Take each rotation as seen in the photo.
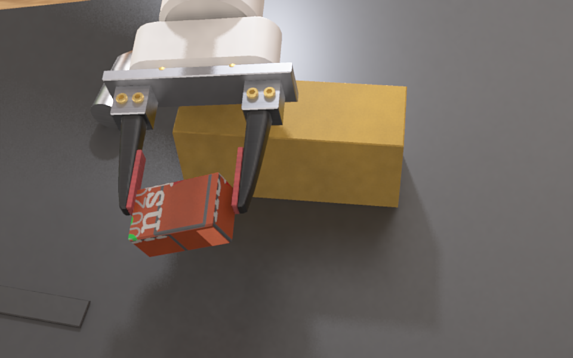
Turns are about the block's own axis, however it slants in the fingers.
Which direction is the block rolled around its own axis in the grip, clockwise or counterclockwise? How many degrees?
17 degrees counterclockwise
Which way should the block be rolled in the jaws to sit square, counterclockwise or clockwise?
Clockwise
